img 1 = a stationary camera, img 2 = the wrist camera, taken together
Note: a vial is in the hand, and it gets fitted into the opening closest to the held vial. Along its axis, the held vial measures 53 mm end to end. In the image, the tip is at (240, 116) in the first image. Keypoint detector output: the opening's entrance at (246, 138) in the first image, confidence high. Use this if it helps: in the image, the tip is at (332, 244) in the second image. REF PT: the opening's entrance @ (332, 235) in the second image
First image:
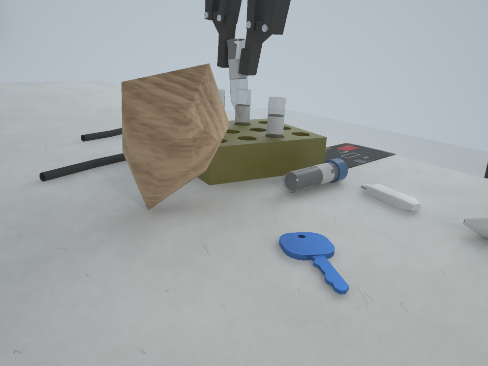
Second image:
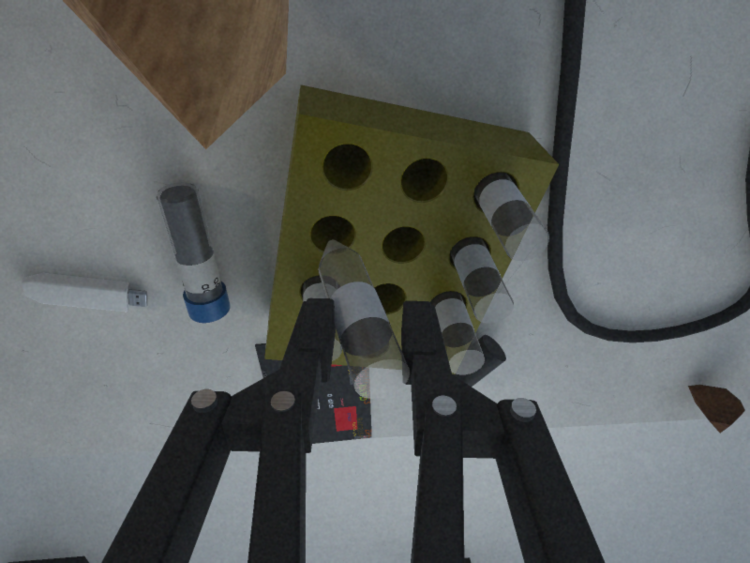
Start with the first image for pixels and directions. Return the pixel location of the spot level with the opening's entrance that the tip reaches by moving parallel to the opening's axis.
(239, 139)
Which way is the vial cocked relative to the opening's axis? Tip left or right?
Right
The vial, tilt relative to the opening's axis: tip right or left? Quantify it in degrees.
6 degrees right
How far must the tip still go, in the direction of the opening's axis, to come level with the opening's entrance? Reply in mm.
17.1 mm
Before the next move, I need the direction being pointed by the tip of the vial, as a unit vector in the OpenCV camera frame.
[0.06, 0.98, 0.19]
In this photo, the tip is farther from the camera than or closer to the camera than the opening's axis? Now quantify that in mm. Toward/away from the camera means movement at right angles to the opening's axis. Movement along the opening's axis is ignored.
5.9 mm closer
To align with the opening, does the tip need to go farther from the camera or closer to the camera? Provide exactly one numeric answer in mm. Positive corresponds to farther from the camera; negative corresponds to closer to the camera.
+5.9
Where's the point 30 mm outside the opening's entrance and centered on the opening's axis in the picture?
(248, 97)
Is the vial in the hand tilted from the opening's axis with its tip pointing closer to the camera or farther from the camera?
Closer
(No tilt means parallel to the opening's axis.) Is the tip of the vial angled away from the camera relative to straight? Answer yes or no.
no
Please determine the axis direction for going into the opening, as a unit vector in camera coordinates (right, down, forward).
[-0.05, 0.95, 0.32]
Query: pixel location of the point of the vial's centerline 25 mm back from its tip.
(238, 81)
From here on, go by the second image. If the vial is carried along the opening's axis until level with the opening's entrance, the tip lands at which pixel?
(330, 215)
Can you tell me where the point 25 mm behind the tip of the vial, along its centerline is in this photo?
(351, 297)
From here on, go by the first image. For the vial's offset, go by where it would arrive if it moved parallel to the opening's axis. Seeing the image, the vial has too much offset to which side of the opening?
The left
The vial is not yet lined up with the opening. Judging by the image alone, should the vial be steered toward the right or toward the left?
Toward the right
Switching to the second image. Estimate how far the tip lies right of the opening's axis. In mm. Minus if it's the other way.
-0.4
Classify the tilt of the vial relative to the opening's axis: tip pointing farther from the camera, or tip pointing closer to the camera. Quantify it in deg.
1 degree closer
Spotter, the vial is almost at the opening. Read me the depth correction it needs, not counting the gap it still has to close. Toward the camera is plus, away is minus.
-8.0 mm
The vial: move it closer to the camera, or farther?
Farther
